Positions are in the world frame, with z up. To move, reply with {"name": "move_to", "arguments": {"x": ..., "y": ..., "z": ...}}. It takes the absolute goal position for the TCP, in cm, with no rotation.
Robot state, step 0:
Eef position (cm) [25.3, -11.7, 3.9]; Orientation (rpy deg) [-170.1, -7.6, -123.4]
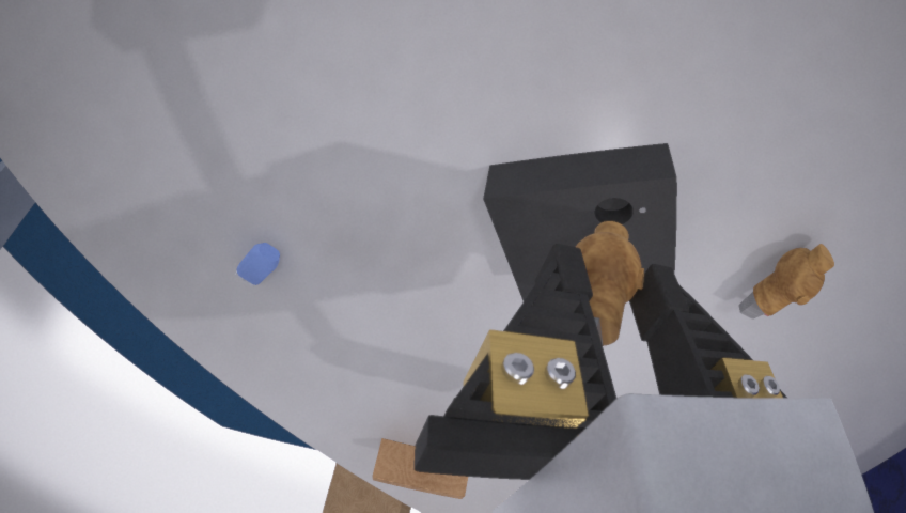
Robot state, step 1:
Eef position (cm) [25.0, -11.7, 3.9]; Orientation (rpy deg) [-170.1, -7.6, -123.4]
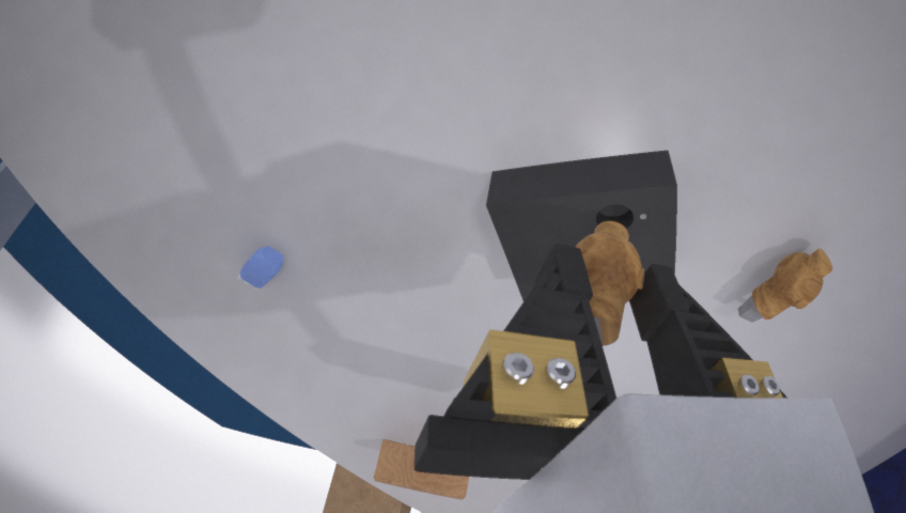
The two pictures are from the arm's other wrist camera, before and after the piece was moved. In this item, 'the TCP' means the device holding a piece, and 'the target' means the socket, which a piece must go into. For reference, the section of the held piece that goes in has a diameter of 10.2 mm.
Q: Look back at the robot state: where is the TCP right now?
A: [25.0, -11.7, 3.9]
